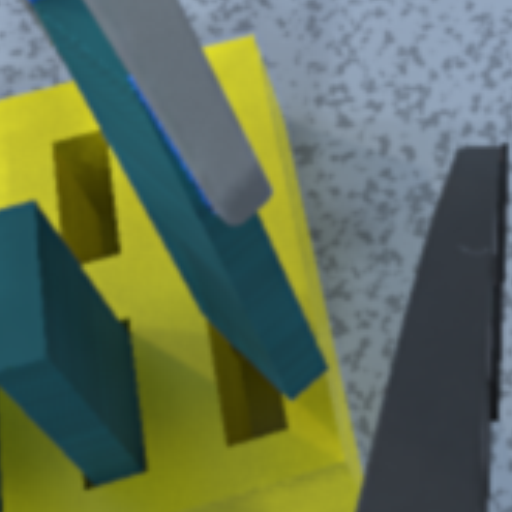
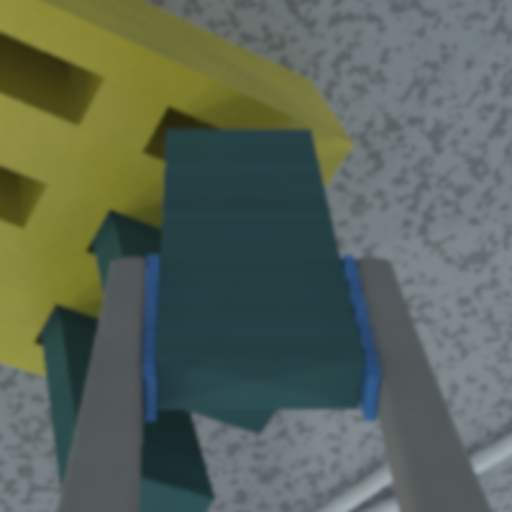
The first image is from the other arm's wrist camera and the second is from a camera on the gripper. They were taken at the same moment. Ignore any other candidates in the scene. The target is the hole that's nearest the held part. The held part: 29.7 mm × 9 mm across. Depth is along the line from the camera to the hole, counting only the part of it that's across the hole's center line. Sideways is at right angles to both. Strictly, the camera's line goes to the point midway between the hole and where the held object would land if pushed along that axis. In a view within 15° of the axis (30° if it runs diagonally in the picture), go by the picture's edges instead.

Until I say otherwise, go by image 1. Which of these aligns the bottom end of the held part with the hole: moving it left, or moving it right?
Left
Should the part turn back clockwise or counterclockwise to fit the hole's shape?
clockwise
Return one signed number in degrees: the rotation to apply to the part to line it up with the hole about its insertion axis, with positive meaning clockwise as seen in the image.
29
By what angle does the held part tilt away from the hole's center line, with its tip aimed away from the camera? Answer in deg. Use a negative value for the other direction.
-11
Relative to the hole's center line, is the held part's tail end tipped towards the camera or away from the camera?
Away
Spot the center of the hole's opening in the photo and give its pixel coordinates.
(244,360)
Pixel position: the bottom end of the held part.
(264,341)
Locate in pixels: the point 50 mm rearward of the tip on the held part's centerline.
(179,173)
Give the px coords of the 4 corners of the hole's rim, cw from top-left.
(202,295), (260,279), (288,429), (226,447)
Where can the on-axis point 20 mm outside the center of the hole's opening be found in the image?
(219,316)
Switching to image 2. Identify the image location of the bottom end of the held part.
(238,148)
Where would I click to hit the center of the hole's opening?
(221,157)
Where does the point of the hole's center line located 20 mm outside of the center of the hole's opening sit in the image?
(241,203)
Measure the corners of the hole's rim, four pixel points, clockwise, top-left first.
(168,105), (298,162), (270,206), (141,152)
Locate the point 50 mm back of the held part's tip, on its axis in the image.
(248,269)
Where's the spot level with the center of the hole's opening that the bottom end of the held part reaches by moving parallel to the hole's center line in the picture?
(233,138)
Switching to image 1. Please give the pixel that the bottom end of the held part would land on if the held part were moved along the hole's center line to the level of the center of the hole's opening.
(269,352)
